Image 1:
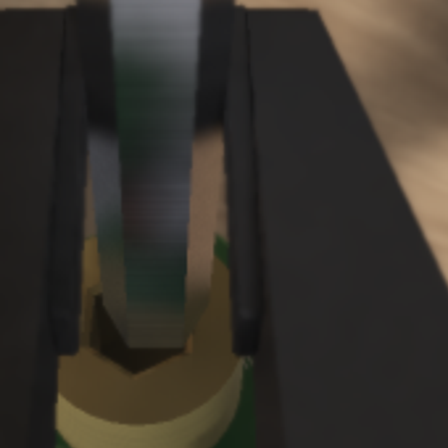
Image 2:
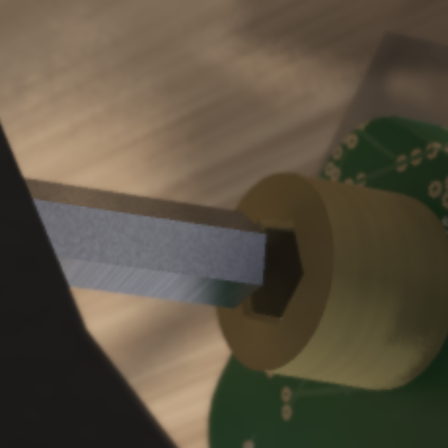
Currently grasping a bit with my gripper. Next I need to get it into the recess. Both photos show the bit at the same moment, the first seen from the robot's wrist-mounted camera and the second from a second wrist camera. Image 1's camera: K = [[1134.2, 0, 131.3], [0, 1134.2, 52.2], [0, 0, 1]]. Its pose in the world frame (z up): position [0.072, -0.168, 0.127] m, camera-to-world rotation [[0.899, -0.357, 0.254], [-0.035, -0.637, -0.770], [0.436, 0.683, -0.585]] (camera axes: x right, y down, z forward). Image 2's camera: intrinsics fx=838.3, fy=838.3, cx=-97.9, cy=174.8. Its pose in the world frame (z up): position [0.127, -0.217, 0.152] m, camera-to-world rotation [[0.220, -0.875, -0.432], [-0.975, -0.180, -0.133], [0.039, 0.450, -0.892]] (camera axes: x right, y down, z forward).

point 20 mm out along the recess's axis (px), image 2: (79, 236)
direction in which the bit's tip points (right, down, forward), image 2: [0.97, 0.15, 0.18]
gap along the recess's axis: 3.7 mm
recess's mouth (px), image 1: (138, 319)
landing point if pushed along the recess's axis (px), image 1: (156, 325)
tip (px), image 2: (243, 260)
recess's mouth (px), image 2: (267, 270)
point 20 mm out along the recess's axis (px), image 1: (130, 205)
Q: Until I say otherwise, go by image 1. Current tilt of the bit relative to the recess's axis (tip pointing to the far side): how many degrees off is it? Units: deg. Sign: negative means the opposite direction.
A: +3
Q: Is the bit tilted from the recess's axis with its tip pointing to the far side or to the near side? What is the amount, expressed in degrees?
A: 3° to the far side
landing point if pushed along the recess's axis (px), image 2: (278, 266)
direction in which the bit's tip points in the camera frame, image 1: [0.02, 0.60, 0.80]
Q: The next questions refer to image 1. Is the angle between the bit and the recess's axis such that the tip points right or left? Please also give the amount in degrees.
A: 1° left
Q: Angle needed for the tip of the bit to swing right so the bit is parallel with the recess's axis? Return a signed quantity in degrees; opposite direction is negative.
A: +1
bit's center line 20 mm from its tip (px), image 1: (155, 197)
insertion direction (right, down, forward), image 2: [0.97, 0.18, 0.13]
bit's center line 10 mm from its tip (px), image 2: (149, 246)
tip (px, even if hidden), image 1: (155, 306)
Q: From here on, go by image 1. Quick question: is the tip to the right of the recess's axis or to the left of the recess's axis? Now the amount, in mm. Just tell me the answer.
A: 1.6 mm right
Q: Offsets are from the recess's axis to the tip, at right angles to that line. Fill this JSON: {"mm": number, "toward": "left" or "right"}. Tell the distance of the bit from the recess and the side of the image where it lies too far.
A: {"mm": 1.6, "toward": "right"}
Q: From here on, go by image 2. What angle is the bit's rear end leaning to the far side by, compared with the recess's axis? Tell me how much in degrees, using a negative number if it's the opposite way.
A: -3
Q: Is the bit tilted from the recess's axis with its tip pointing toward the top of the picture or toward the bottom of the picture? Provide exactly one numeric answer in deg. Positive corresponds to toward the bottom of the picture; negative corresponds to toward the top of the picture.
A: -2
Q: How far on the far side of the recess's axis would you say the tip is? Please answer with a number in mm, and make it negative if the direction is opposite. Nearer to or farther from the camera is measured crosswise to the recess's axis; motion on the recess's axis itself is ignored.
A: -1.7
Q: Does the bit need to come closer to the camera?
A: No.
